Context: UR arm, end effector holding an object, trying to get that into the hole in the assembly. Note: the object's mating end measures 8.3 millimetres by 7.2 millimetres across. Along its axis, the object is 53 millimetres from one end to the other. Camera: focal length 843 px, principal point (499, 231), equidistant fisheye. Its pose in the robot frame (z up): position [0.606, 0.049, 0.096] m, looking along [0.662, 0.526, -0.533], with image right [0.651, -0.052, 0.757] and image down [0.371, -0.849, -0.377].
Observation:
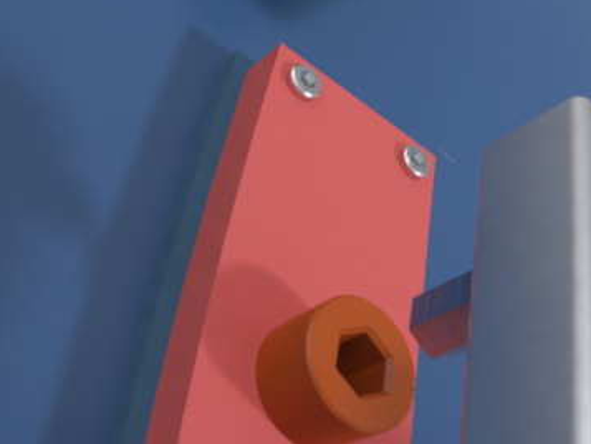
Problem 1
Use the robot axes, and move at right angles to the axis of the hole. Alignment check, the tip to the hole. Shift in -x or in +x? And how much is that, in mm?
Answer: +x, 1 mm
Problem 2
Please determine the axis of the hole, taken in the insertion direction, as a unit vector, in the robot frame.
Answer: [0.00, 0.00, -1.00]
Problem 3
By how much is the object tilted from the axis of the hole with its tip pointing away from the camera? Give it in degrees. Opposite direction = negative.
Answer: 0
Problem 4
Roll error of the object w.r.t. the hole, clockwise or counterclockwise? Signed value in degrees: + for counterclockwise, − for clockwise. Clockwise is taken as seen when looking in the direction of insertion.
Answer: -2
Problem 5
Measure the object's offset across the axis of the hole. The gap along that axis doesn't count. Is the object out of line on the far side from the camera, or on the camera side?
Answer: On the camera side, 1 mm.
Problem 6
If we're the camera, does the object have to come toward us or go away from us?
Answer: away from us
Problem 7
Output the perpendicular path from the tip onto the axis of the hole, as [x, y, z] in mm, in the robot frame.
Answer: [0.9, -0.1, 0.0]
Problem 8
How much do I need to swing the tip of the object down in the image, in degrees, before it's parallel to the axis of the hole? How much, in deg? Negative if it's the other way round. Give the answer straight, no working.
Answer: 0
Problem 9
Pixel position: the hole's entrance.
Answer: (365, 362)
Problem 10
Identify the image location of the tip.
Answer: (430, 328)
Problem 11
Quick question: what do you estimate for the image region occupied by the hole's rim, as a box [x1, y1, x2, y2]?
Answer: [339, 331, 389, 394]
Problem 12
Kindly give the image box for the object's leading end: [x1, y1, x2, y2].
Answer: [409, 302, 449, 355]
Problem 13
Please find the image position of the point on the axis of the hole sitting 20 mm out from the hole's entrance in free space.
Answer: (487, 309)
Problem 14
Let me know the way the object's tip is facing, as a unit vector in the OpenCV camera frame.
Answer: [-0.76, 0.38, 0.53]
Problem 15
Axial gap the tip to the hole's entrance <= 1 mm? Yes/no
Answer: No
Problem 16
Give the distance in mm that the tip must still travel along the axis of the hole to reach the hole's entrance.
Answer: 12 mm
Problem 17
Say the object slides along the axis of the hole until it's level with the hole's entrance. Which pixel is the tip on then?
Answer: (360, 359)
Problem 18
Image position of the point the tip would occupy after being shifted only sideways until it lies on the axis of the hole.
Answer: (435, 332)
